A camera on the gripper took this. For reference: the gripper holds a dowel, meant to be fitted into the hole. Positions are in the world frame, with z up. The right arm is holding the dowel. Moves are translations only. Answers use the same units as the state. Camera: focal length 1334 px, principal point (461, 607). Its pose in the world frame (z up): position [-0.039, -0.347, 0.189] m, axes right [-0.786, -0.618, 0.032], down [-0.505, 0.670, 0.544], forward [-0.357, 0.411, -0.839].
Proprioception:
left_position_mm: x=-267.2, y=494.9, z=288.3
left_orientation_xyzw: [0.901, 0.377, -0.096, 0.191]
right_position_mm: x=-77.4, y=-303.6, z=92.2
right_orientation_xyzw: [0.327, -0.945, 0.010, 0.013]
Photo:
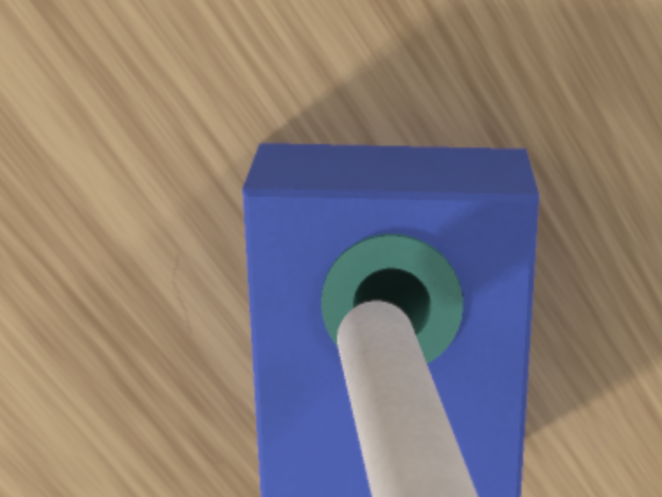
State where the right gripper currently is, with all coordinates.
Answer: x=-77.4, y=-303.6, z=92.2
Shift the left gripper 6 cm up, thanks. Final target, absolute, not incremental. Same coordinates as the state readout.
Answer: x=-267.2, y=494.9, z=348.3
